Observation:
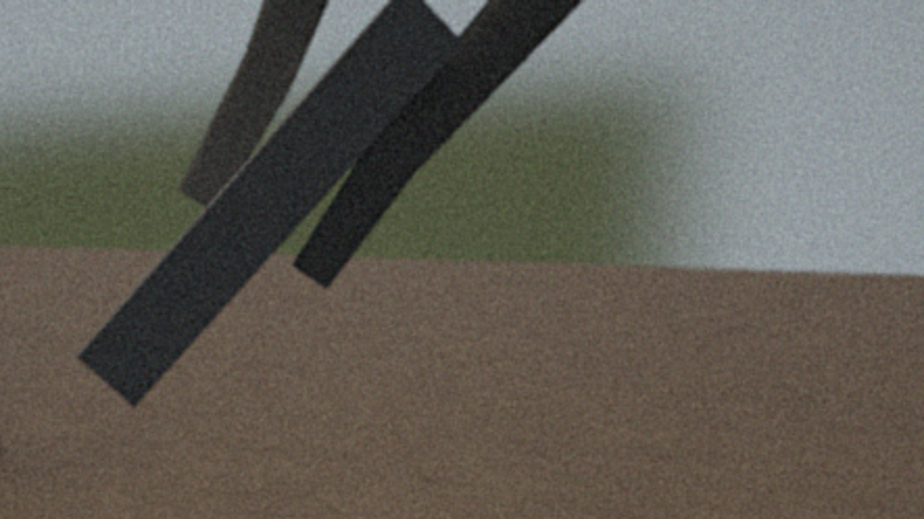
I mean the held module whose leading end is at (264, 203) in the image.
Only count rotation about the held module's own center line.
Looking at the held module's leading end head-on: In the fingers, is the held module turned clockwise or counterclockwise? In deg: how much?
clockwise, 10.0°
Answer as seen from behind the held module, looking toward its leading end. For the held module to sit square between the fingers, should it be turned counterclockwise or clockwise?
clockwise
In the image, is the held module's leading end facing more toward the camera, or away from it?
toward
